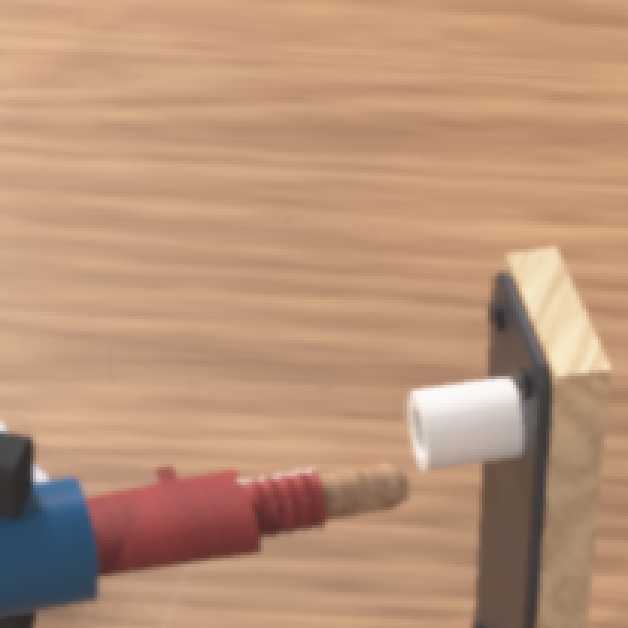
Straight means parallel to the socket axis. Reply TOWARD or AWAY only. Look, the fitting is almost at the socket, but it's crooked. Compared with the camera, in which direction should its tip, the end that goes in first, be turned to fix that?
TOWARD

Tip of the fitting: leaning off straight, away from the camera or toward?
Away

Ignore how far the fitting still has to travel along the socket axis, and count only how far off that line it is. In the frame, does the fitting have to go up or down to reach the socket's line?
It has to go up in the frame.
